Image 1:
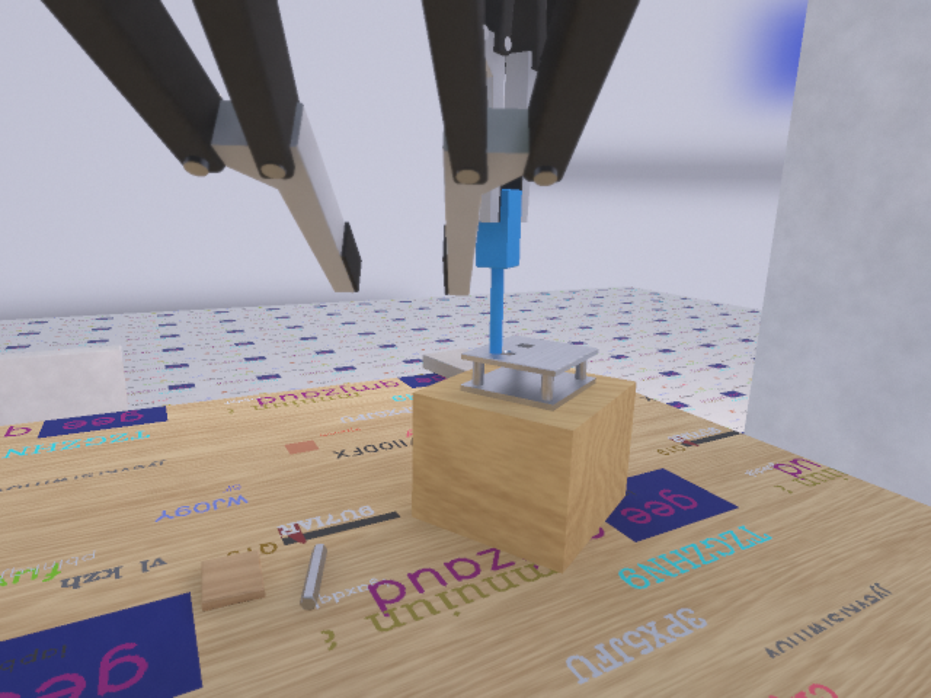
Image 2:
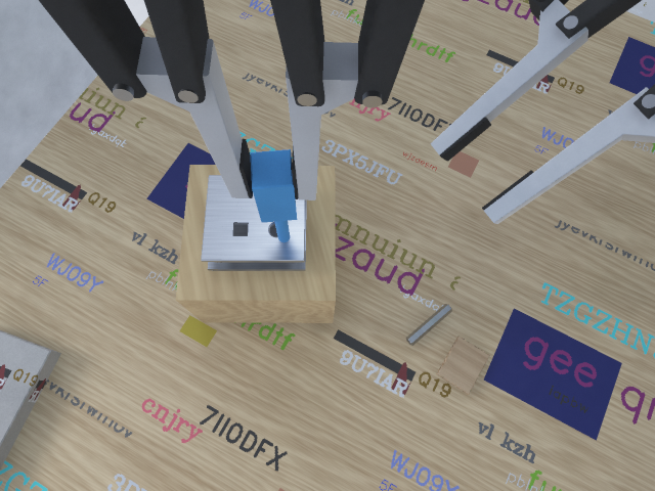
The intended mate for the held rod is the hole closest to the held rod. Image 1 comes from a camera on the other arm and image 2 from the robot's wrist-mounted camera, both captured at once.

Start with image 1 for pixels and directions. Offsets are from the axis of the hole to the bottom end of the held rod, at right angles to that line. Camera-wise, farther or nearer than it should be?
Nearer
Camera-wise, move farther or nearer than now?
Farther
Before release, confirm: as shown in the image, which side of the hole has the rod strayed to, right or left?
Left
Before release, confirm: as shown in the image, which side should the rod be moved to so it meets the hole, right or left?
Right
